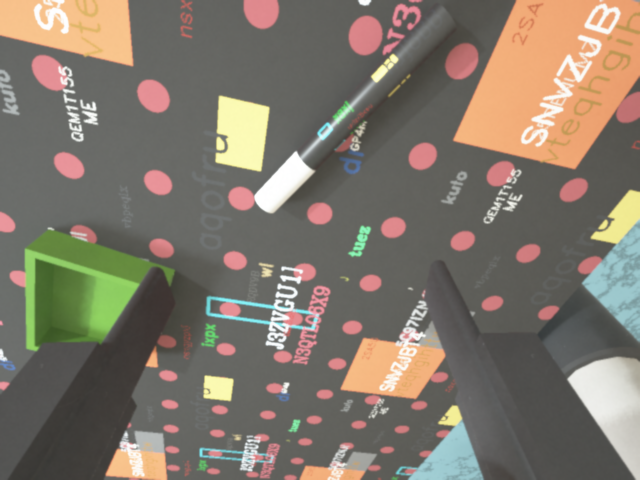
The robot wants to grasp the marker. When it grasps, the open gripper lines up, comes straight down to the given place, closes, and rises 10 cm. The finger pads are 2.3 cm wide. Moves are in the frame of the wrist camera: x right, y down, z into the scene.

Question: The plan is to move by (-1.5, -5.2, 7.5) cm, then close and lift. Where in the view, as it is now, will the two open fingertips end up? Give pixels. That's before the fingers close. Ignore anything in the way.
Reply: (199, 189) and (365, 186)

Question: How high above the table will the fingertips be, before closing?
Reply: 0.6 cm

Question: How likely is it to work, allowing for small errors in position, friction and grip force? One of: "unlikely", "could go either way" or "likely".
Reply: likely
